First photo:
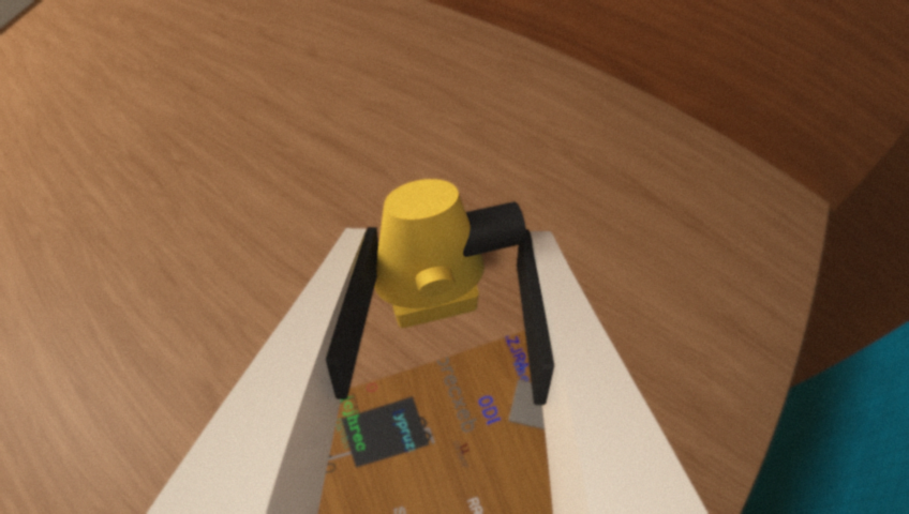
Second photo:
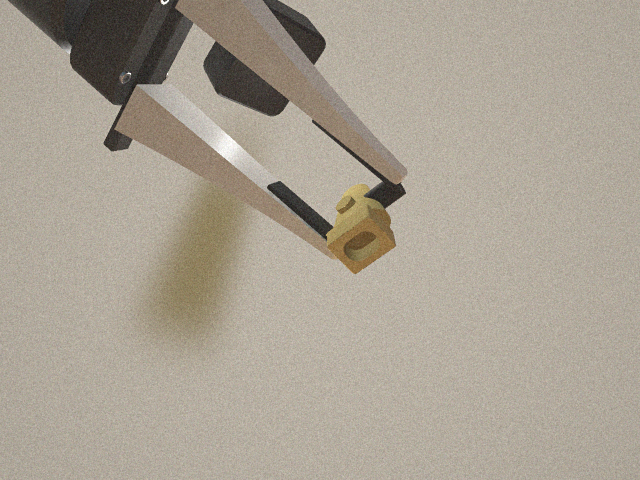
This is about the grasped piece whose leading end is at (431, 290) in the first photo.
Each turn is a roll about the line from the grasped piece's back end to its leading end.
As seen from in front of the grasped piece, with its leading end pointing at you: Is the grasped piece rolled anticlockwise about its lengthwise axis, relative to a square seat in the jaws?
No
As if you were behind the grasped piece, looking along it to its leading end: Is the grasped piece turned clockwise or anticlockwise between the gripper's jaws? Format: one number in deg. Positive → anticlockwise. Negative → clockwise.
16
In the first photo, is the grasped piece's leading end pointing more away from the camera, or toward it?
Away
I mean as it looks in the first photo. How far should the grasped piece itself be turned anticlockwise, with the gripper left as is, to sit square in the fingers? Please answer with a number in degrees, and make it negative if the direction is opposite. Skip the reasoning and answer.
-16
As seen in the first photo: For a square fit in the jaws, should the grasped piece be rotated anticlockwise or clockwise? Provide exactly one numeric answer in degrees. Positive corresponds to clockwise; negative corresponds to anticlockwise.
16
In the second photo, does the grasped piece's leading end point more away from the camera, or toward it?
Toward
